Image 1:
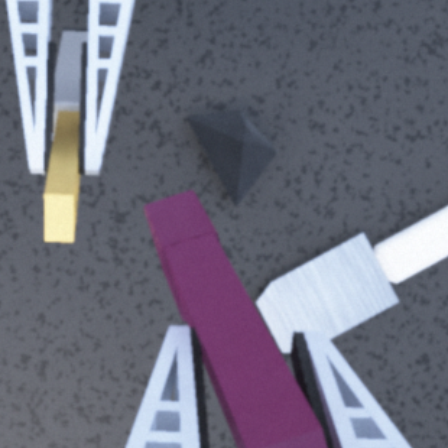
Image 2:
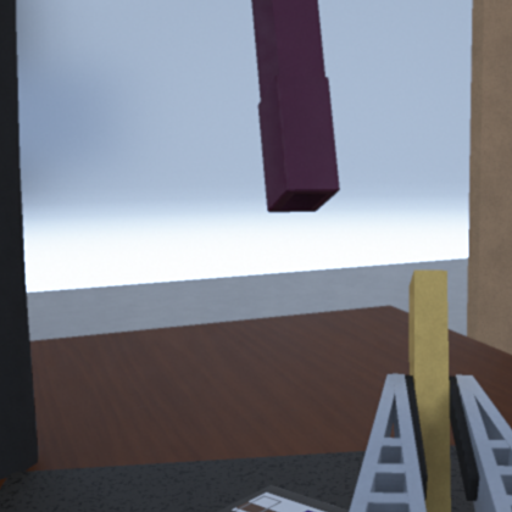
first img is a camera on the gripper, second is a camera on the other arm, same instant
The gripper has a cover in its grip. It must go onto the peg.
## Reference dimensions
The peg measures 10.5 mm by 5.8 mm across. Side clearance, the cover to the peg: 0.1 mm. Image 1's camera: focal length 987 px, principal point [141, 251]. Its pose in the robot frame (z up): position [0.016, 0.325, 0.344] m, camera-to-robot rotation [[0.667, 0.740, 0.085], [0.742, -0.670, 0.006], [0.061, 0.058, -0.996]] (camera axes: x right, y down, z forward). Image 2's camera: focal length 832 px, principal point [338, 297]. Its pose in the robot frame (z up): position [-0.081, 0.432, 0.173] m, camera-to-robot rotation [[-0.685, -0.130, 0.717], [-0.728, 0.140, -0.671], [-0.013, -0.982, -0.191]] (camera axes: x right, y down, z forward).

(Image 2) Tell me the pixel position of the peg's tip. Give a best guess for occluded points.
[427, 278]
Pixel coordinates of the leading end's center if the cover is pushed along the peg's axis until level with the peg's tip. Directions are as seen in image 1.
[175, 201]
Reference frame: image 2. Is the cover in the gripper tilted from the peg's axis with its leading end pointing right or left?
Right
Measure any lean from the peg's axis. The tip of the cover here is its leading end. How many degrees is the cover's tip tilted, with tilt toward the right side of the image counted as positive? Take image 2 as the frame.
6°
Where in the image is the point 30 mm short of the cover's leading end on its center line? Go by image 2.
[287, 45]
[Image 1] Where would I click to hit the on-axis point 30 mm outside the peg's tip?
[49, 298]
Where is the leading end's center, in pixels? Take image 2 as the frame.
[302, 202]
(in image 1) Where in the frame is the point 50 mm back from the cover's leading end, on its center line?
[239, 361]
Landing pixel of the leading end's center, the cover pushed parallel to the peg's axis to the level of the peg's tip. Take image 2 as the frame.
[300, 269]
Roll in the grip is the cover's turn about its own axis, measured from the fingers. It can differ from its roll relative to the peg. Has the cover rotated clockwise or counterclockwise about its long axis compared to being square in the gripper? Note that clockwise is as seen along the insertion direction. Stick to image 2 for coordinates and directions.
Counterclockwise
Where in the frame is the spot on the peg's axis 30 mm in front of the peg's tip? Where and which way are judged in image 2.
[426, 127]
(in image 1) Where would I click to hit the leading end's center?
[178, 231]
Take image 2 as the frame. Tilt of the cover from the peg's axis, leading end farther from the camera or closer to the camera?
Farther
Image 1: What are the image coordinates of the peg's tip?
[59, 218]
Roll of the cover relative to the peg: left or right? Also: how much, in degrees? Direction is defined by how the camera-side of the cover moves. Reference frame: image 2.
Right, 18 deg
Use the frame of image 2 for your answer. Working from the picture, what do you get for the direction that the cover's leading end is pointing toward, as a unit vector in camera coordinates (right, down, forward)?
[0.10, 0.99, -0.14]
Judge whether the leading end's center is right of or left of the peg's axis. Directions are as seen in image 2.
Left
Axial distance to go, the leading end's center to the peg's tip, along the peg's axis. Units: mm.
13 mm
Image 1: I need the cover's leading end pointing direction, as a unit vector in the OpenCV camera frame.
[-0.14, -0.38, 0.91]
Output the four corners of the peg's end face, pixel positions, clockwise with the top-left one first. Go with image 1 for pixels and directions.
[44, 194], [73, 195], [73, 241], [44, 241]
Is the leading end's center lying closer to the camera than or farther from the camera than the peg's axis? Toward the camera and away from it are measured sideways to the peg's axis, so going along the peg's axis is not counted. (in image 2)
Closer
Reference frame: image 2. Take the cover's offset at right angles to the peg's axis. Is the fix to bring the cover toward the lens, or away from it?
Away from the lens, 5 mm.
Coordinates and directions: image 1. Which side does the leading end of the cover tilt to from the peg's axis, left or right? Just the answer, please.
Left
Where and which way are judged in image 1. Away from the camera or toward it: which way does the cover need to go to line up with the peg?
away
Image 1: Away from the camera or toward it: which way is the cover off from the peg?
toward
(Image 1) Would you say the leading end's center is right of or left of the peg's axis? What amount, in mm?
Right, 23 mm
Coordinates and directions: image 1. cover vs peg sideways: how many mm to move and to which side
23 mm, left
